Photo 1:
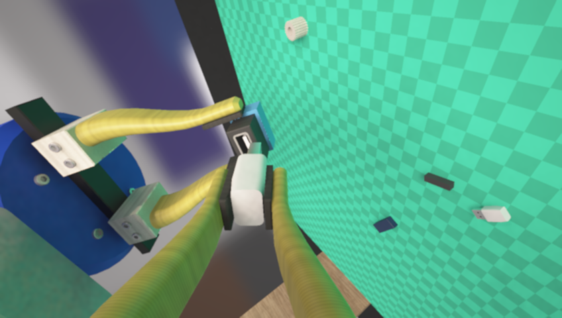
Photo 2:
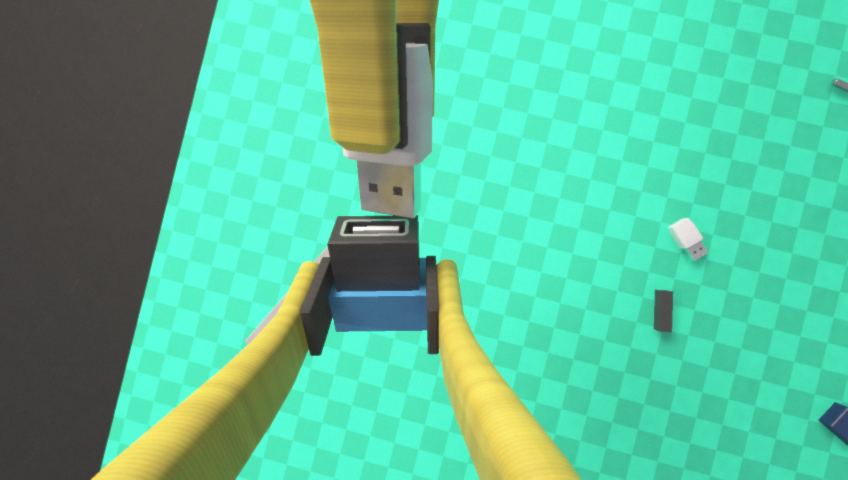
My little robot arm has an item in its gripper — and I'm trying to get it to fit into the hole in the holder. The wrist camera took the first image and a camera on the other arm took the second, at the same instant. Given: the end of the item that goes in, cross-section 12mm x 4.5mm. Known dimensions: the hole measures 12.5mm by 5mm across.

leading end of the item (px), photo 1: (256, 155)
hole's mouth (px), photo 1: (246, 148)
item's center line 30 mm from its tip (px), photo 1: (248, 206)
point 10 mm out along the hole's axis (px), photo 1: (242, 161)
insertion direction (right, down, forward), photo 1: [0.06, -0.52, 0.85]
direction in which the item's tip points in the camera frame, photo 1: [0.00, -0.52, 0.86]
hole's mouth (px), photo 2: (375, 227)
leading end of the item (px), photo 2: (391, 210)
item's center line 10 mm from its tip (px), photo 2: (388, 164)
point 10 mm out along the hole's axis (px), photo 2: (370, 183)
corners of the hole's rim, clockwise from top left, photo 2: (347, 221), (405, 220), (404, 233), (343, 234)
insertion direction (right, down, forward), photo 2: [0.01, 0.82, 0.57]
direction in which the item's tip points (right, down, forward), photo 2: [0.00, 0.86, 0.52]
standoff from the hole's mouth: 2.1 mm
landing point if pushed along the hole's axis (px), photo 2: (391, 218)
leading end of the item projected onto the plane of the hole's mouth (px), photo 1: (257, 152)

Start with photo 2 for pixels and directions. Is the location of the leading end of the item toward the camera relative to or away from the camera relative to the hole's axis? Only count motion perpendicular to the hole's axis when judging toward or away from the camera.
away

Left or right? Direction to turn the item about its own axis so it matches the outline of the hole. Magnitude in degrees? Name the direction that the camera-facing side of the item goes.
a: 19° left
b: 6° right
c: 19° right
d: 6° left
c

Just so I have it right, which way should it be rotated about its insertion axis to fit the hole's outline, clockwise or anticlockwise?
Anticlockwise

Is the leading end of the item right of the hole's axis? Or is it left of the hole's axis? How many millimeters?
right, 3.6 mm

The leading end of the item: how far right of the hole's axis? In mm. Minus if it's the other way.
+3.6
